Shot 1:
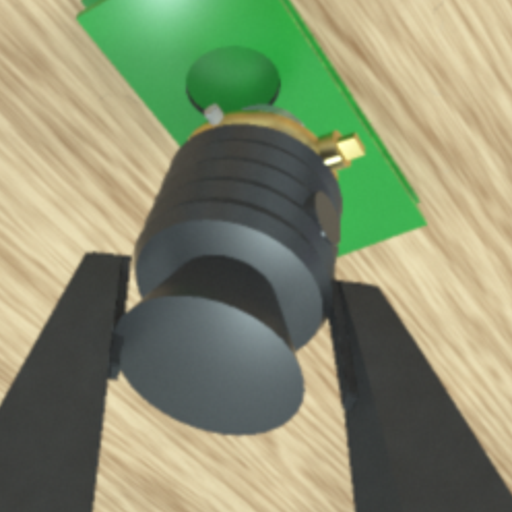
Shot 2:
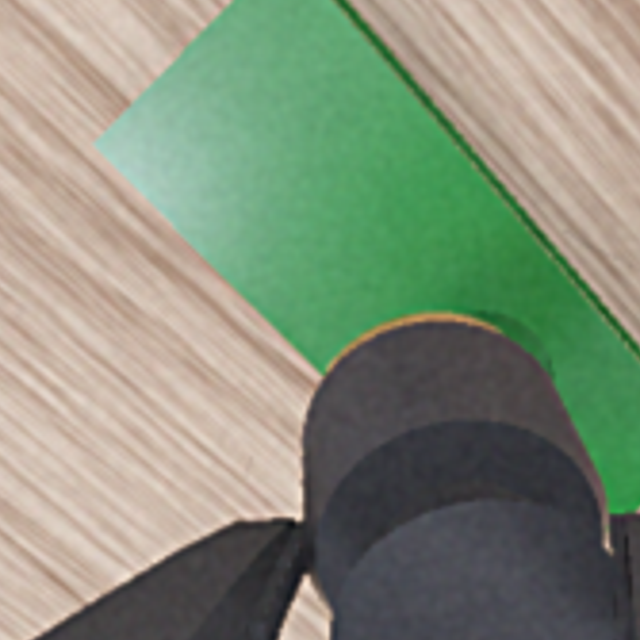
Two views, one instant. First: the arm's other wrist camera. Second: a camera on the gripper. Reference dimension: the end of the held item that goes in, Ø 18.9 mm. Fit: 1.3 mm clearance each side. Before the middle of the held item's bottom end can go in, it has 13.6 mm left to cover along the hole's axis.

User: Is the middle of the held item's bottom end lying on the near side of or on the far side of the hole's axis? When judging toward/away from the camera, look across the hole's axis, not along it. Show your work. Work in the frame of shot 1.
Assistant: Shot 1: tip at [266, 140], hole at [232, 85]
Shot 2: tip at [422, 386], hole at [484, 377]
Let g be the gap along the axis, d the offset away from shot 1's camera, and s the offset to the right in shot 1
s ≈ 6.6 mm
In shot 1 it looks 12.1 mm out along the axis: 0.57 g + 0.82 d - 0.03 s = 12.1
In shot 2 it looks 3.3 mm out along the axis: 0.36 g - 0.83 d + 0.43 s = 3.3
Solving: g = 13.8 mm, d = 5.4 mm
Answer: far side

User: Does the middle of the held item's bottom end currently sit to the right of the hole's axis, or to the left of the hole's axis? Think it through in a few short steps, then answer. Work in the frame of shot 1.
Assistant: Tip at [266, 140], hole at [232, 85]
Gap along the axis ≈ 13.6 mm
Pushed straight in, it lands at [263, 103]
Its miss has a component of 29.2 px right
Scale that way ≈ 4.41 px/mm
Offset = 29.2 / 4.41 = 6.6 mm
Answer: right

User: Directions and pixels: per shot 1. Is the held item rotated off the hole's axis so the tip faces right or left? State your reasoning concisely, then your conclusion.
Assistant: Tip at [266, 140]
50 mm back along its center line: [220, 311]
If it were straight, that would be at [286, 335]
The difference has a component of 64.1 px left
At about 6.25 px/mm, that's 64.1 / 6.25 = 10.3 mm
Its rear end leans asin(10.3 / 50) = 12° that way, so its tip points right
Answer: right

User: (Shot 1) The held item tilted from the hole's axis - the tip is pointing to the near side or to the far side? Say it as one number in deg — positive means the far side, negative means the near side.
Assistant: 5
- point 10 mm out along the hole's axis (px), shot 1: [233, 112]
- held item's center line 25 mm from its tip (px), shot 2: [441, 463]
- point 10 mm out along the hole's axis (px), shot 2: [479, 401]
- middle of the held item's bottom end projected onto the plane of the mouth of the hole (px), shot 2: [434, 354]

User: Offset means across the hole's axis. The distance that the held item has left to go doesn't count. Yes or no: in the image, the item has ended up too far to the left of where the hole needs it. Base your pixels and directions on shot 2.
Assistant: Yes

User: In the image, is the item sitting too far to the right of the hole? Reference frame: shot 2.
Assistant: No
